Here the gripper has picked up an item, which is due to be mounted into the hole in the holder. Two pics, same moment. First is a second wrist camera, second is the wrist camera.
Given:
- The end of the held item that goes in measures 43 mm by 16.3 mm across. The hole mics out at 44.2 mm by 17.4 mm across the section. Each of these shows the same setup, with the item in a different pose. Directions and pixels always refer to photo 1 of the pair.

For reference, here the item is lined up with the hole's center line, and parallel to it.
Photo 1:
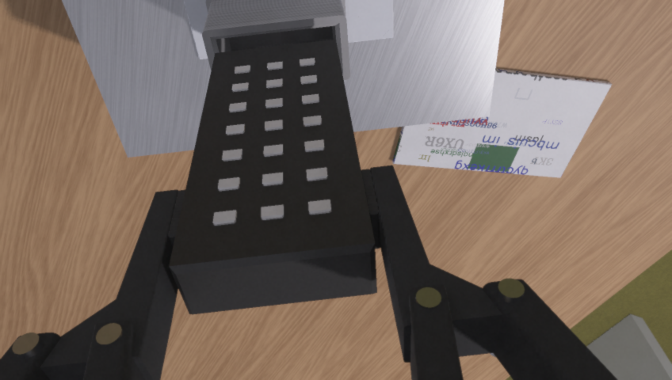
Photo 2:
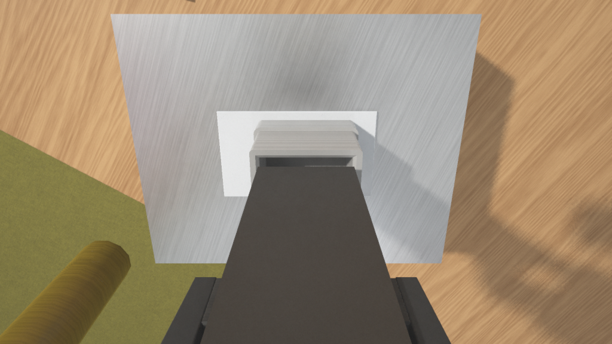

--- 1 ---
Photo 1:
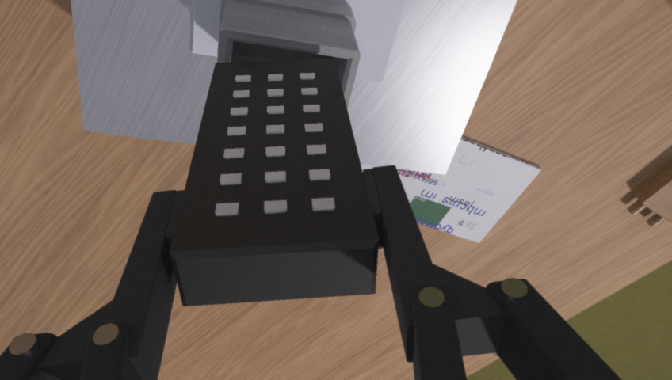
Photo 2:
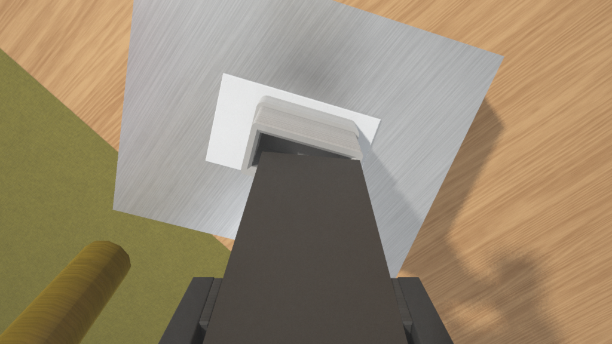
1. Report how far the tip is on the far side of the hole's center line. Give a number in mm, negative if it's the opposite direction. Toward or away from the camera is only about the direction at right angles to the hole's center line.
0

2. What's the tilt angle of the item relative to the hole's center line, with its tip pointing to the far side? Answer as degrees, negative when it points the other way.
2.8

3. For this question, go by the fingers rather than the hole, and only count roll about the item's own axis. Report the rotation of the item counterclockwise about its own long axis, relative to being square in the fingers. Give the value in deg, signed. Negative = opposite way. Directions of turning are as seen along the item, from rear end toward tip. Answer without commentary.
-5.1

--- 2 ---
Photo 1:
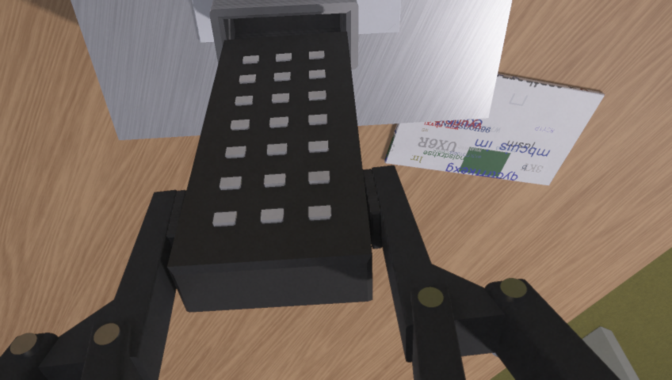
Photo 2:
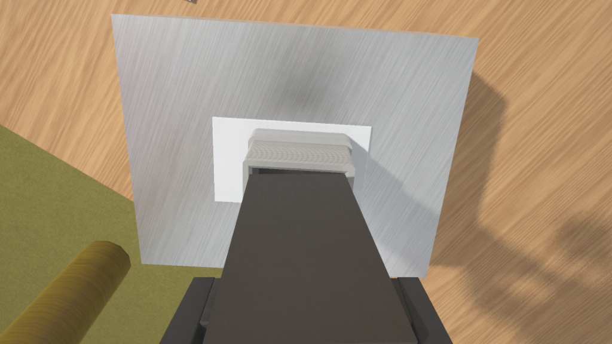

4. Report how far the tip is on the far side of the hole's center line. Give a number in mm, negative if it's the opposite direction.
2

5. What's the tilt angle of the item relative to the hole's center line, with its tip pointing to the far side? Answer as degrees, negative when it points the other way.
-3.2

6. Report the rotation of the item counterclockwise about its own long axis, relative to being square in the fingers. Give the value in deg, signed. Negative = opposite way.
-1.2
